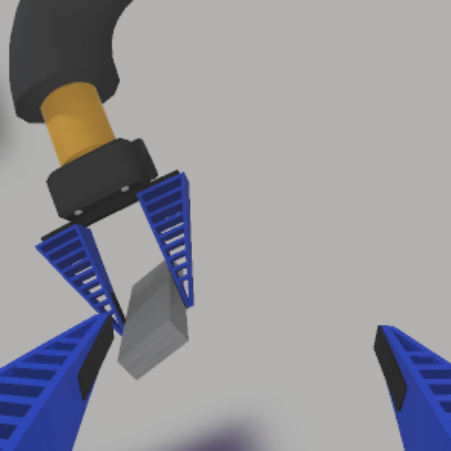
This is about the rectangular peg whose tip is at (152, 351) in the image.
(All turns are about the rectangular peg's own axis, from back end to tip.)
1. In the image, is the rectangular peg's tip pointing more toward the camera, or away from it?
toward
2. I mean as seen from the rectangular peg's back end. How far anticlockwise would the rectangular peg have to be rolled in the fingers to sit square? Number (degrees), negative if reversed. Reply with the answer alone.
14.2
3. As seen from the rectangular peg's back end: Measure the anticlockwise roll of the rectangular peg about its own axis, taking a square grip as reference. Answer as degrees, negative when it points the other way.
-14.2
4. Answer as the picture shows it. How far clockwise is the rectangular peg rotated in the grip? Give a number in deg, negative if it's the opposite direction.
-14.2
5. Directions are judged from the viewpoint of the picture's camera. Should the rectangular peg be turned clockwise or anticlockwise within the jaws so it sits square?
clockwise
